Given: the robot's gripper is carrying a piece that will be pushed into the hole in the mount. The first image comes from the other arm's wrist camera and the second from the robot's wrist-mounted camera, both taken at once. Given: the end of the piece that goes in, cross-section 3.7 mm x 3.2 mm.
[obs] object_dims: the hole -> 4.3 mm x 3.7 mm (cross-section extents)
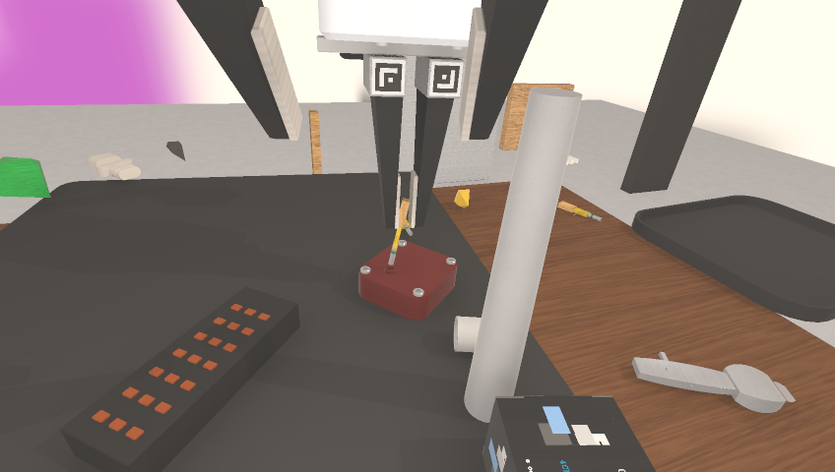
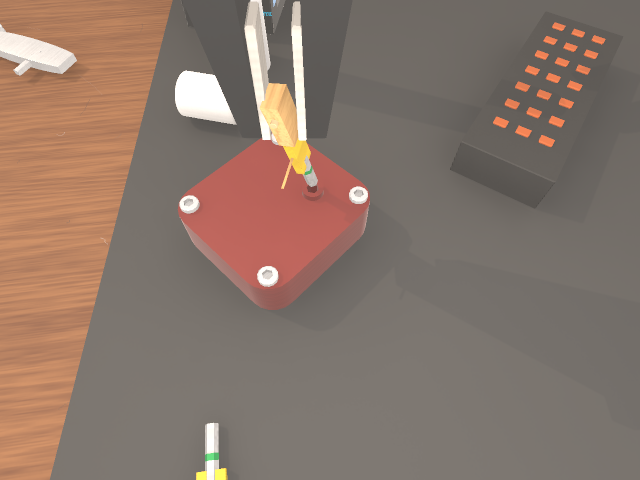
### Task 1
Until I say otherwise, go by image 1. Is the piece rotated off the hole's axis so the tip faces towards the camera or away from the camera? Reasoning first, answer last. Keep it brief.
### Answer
Tip at [390, 264]
30 mm back along its center line: [401, 218]
If it were straight, that would be at [392, 220]
The difference has a component of 4.0 px away from the camera
At about 0.77 px/mm, that's 4.0 / 0.77 = 5.2 mm
Its top leans asin(5.2 / 30) = 10° that way, so its tip points towards the camera
Answer: Towards
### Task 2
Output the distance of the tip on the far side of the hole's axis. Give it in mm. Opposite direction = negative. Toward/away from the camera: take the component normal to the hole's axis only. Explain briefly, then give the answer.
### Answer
Image 1: tip at [390, 264], hole at [390, 268]
Image 2: tip at [312, 182], hole at [312, 188]
Let g be the gap along the axis, d the offset away from image 1's camera, and s the offset to the right in image 1
s ≈ 0.0 mm
In image 1 it looks 2.5 mm out along the axis: 0.83 g + 0.56 d = 2.5
In image 2 it looks 1.9 mm out along the axis: 0.61 g - 0.78 d + 0.16 s = 1.9
Solving: g = 3.0 mm, d = -0.1 mm
Answer: -0.1
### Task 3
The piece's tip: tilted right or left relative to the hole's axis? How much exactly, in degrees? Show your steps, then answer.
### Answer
Tip at [390, 264]
30 mm back along its center line: [401, 218]
If it were straight, that would be at [392, 220]
The difference has a component of 9.4 px right
At about 1.71 px/mm, that's 9.4 / 1.71 = 5.5 mm
Its top leans asin(5.5 / 30) = 11° that way, so its tip points left
Answer: Left, 11°
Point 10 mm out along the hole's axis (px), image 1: [391, 254]
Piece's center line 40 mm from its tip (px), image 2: [275, 100]
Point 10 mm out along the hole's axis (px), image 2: [312, 168]
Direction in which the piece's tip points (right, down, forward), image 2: [0.21, 0.37, 0.90]
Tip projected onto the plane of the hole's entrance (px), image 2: [312, 188]
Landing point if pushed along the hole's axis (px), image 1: [390, 268]
